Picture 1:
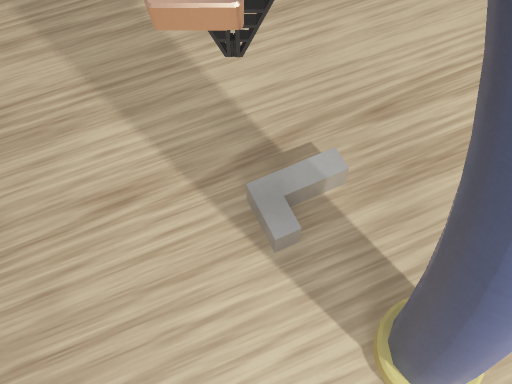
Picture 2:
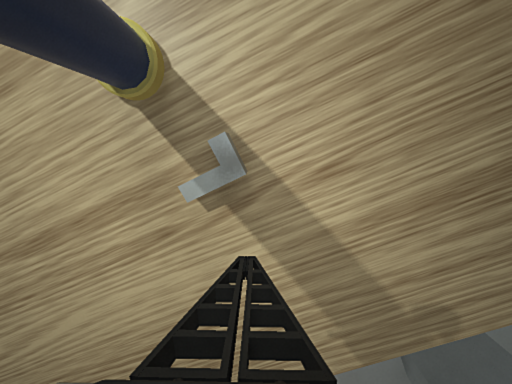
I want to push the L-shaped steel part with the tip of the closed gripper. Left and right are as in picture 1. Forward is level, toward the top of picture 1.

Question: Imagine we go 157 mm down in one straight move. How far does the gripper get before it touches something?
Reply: About 150 mm
